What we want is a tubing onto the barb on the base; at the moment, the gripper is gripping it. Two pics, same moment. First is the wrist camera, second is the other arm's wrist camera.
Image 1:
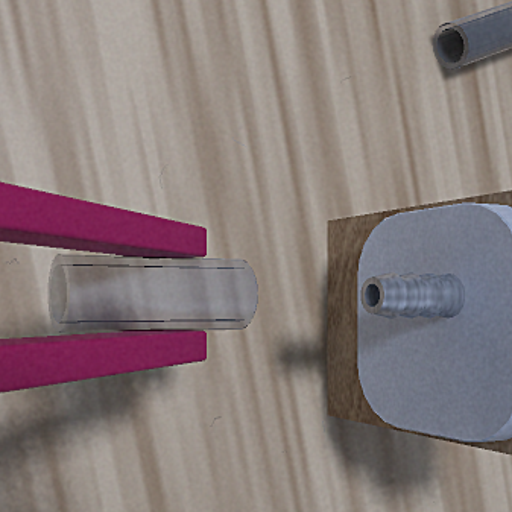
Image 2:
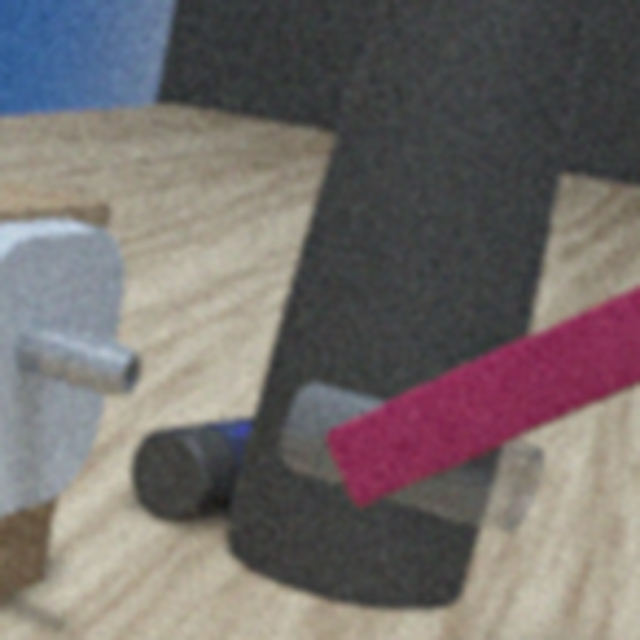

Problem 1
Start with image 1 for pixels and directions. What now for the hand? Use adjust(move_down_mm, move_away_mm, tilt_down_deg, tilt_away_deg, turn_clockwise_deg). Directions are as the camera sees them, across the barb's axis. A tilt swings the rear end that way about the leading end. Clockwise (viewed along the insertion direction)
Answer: adjust(0.0, 0.0, 0, 0, 0)
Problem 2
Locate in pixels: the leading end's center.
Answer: (240, 294)
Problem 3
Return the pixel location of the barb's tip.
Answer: (372, 295)
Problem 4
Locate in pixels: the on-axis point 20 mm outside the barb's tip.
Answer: (271, 294)
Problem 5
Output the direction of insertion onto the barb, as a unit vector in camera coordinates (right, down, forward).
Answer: [0.92, 0.00, 0.40]
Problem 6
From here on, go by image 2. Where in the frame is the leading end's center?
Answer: (301, 425)
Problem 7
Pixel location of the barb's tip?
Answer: (131, 375)
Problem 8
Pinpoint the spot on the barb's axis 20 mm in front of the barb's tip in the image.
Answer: (262, 413)
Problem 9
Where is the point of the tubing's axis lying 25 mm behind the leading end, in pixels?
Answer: (487, 479)
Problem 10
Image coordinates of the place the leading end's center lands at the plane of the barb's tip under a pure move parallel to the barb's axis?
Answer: (131, 375)
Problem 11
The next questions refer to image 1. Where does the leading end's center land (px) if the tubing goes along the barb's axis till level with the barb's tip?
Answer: (372, 295)
